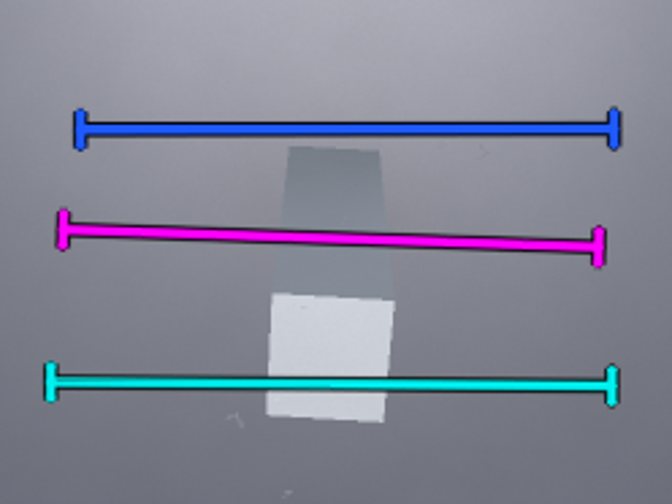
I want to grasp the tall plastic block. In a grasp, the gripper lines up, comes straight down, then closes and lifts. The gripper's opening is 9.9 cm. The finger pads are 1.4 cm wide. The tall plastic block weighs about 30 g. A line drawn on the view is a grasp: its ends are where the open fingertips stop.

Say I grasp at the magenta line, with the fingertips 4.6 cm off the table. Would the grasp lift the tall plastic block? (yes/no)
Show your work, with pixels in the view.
Open fingertips: (63, 229) and (598, 247)
Way in: clear.
The fingers overlap it by 2.5 cm from their tips.
Width at the pads: 1.9 cm
Once gripped, the pads press on it head-on.
Weight: about 30 g
Center of mass: (330, 266), 1.0 cm horizontally from the middle of where it's gripped
The pads can hold that.
Answer: yes
